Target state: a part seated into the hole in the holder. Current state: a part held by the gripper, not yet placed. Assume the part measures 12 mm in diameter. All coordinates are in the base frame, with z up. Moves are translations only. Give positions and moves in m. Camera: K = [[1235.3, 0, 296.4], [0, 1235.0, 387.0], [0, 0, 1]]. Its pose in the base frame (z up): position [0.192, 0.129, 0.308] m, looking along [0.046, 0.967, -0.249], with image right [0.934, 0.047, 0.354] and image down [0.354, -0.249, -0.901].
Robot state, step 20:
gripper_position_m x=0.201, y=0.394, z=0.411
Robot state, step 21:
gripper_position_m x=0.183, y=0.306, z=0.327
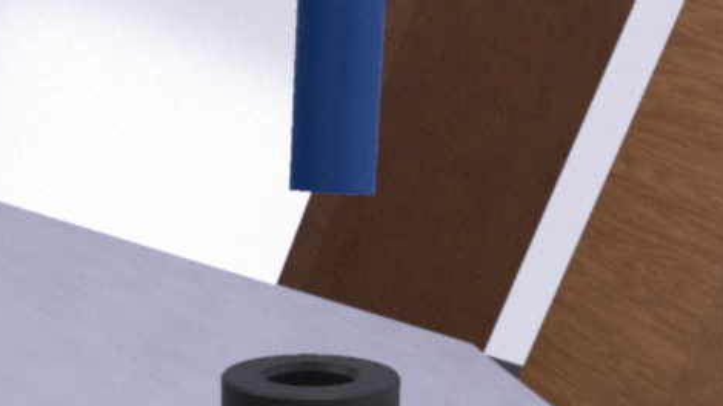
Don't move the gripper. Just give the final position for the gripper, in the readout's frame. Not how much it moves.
x=0.183, y=0.306, z=0.327
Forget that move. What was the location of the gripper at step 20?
x=0.201, y=0.394, z=0.411
